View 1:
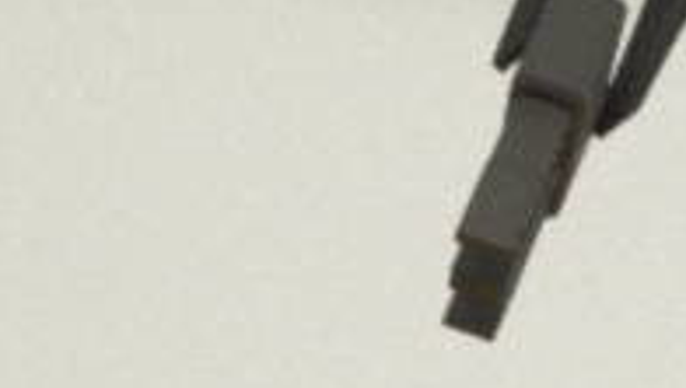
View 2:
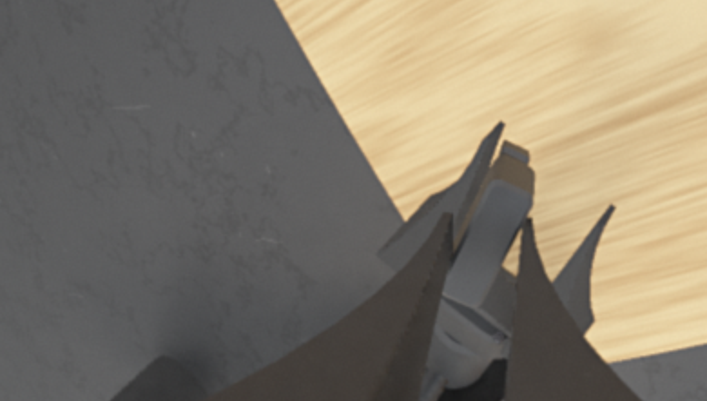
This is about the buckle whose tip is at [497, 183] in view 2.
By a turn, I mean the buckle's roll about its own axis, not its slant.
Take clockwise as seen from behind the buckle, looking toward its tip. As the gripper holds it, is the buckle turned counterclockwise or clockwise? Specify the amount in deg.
clockwise, 24 deg

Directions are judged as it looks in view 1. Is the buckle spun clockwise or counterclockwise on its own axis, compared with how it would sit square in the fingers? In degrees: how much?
counterclockwise, 24 deg

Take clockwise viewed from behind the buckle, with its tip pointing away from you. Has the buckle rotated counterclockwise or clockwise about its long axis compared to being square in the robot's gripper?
clockwise

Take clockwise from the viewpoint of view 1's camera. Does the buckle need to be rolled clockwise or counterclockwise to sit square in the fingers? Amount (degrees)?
clockwise, 24 deg
